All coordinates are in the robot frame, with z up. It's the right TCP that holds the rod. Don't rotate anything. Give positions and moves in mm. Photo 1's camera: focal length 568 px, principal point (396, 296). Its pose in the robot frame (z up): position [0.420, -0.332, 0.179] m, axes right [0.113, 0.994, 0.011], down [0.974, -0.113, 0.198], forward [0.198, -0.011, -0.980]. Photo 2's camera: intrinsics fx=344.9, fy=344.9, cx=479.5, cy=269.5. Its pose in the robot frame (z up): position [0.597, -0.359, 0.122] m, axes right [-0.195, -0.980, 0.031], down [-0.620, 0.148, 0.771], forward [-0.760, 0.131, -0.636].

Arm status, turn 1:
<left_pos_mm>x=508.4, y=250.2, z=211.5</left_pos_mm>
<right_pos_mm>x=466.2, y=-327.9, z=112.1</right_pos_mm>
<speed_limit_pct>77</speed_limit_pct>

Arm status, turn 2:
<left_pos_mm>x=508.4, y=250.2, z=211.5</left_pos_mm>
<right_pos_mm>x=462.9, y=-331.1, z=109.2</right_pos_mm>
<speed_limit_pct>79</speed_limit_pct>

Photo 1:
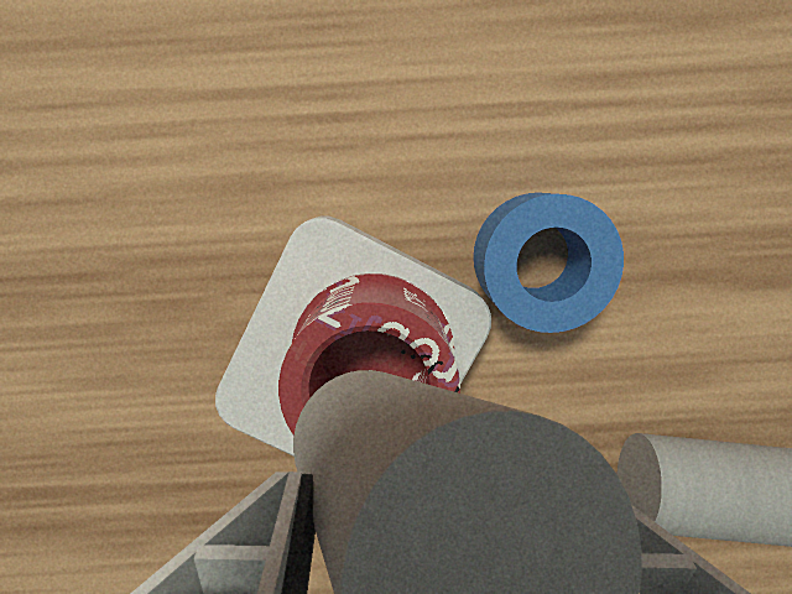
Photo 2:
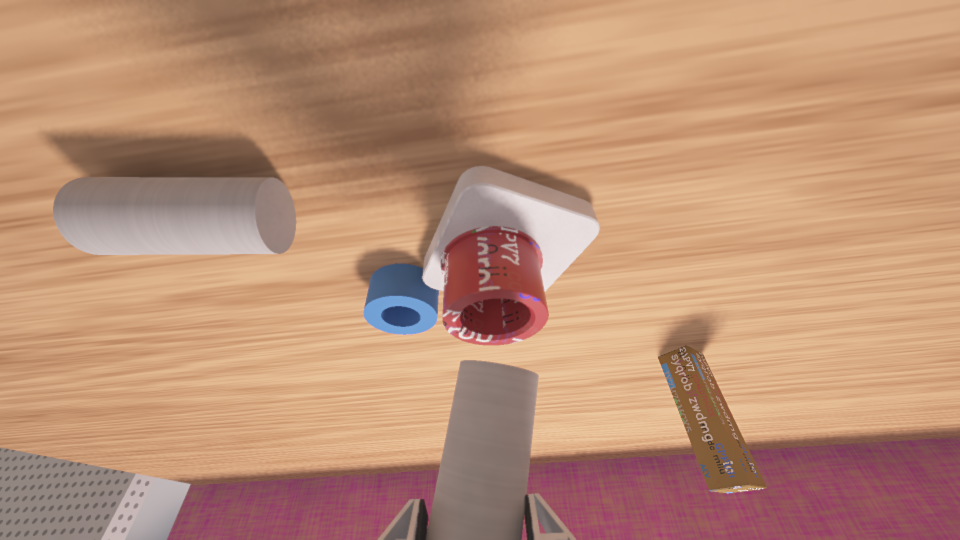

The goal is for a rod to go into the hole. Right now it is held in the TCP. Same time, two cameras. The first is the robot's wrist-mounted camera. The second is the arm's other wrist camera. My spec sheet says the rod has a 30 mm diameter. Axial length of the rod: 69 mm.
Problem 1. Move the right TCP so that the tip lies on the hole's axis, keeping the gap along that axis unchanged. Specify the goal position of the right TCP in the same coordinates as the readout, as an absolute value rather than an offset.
x=460.5, y=-330.7, z=109.2
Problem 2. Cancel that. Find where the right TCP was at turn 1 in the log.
x=466.2, y=-327.9, z=112.1
